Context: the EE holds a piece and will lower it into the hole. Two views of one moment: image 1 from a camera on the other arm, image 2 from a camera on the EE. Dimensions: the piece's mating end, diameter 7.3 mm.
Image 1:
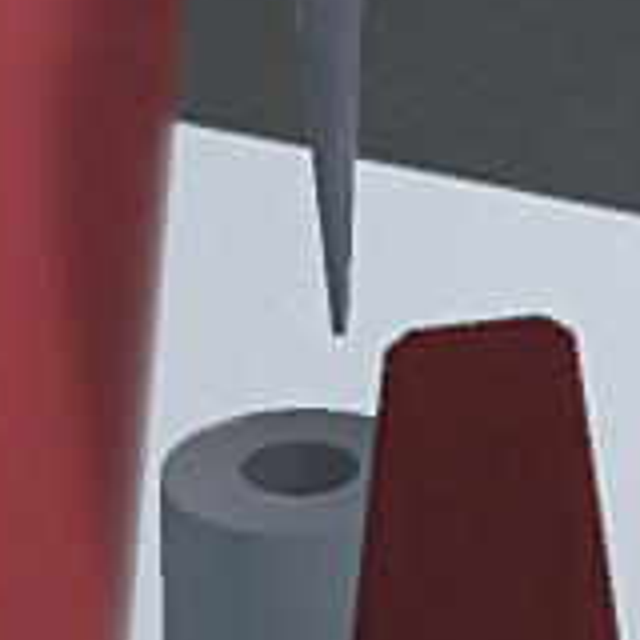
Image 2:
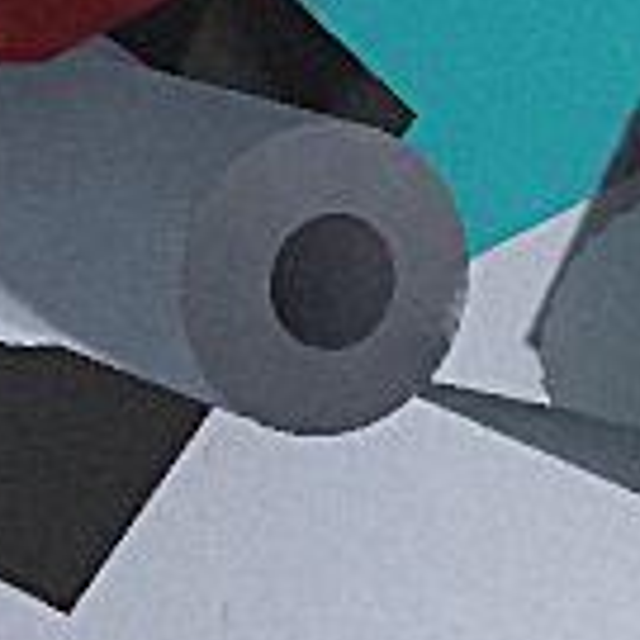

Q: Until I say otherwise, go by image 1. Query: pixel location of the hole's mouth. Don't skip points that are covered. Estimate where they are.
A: (300, 467)

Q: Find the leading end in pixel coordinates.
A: (339, 332)

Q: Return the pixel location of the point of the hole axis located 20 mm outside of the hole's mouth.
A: (300, 253)

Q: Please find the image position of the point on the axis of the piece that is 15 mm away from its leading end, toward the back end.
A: (334, 171)

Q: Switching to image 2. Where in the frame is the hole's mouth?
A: (334, 282)

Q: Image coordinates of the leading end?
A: (421, 387)

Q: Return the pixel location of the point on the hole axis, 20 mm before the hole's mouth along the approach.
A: (506, 339)

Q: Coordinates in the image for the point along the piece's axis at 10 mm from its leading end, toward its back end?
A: (514, 418)

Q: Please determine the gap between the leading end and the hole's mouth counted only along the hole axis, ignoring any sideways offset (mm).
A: 11

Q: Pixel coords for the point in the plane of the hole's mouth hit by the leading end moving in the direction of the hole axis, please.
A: (333, 356)

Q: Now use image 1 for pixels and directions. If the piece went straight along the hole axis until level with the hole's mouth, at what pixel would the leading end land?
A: (339, 443)

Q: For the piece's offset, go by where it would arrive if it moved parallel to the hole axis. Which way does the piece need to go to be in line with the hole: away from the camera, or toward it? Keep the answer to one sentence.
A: It needs to go toward the camera.

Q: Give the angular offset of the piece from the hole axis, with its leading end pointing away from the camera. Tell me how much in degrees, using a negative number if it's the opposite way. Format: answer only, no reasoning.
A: -1

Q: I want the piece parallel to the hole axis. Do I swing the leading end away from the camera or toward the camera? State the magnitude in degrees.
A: 1 degree away

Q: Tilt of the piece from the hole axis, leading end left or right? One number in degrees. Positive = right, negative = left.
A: +2

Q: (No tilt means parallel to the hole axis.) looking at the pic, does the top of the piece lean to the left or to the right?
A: left
